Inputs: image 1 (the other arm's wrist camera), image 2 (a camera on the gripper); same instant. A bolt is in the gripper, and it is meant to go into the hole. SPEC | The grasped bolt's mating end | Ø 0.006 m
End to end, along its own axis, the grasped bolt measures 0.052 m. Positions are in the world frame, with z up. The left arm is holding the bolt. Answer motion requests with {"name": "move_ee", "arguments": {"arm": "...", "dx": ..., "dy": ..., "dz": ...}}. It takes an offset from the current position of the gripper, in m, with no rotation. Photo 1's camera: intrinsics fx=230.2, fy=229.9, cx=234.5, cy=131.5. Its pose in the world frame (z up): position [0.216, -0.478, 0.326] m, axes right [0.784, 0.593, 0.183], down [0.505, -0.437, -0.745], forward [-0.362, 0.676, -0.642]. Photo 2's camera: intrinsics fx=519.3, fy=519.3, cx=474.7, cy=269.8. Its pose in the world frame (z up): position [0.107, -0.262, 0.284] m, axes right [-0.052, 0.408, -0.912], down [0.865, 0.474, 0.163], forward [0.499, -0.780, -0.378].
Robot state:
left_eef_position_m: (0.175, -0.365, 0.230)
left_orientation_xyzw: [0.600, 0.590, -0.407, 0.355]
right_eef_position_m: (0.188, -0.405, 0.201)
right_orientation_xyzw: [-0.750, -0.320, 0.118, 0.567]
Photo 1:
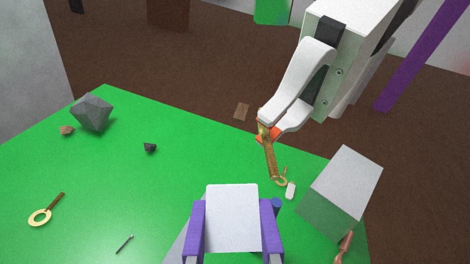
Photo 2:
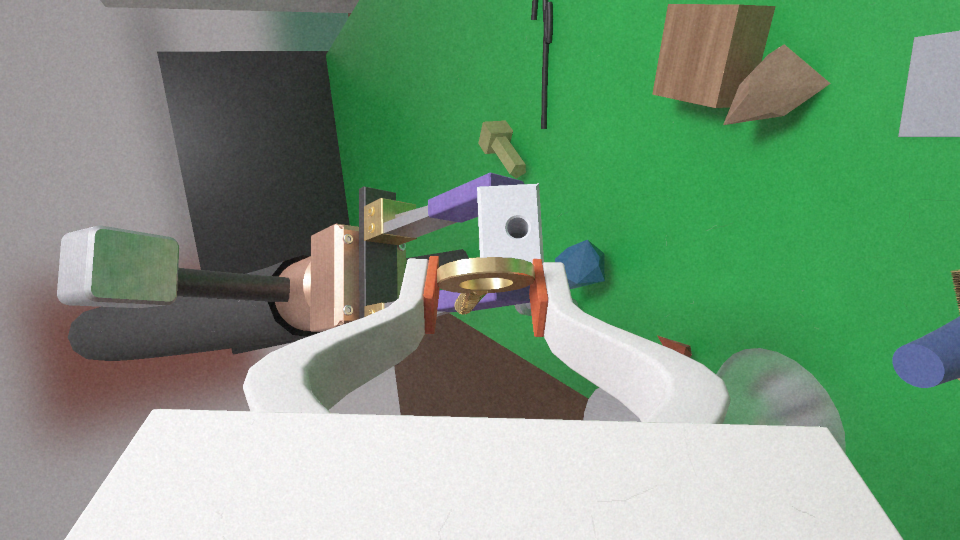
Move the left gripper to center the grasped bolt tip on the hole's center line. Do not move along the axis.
{"name": "move_ee", "arguments": {"arm": "left", "dx": -0.021, "dy": -0.008, "dz": -0.022}}
